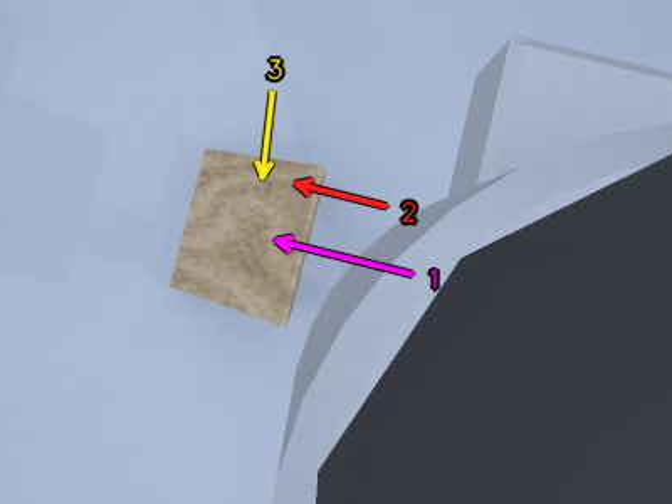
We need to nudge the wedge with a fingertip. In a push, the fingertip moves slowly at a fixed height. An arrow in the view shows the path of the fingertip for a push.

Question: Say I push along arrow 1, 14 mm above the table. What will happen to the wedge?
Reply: It slides along with almost no turn.
